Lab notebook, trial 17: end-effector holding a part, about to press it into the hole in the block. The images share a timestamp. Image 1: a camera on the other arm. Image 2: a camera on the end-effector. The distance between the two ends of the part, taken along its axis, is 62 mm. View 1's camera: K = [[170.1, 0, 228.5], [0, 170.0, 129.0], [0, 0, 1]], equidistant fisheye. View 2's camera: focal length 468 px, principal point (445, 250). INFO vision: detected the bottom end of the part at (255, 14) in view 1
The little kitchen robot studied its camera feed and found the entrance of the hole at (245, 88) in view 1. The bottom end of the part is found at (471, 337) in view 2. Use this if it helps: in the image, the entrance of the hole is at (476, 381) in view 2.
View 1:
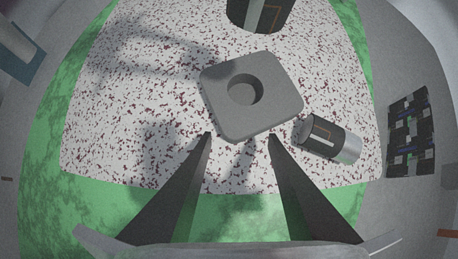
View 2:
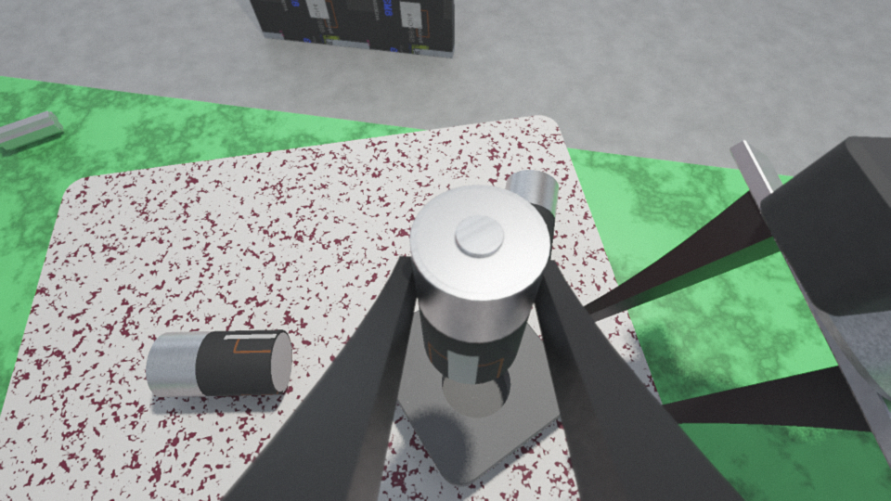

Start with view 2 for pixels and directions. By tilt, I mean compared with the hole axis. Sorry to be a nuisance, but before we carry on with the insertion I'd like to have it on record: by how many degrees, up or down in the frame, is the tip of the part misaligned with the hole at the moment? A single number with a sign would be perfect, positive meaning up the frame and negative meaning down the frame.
-4°
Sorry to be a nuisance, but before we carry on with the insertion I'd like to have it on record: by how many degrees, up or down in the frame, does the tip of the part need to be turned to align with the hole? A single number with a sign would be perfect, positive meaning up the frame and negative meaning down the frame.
+4°
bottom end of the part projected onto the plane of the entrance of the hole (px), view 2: (466, 388)
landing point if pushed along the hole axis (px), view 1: (242, 83)
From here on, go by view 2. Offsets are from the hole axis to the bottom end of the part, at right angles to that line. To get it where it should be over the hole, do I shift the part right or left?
right
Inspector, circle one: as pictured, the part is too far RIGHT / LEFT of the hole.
Left
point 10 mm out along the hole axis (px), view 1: (246, 83)
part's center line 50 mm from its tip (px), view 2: (477, 261)
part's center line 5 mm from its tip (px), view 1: (257, 7)
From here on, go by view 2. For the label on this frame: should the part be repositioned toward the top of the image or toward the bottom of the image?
Top
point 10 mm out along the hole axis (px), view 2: (476, 376)
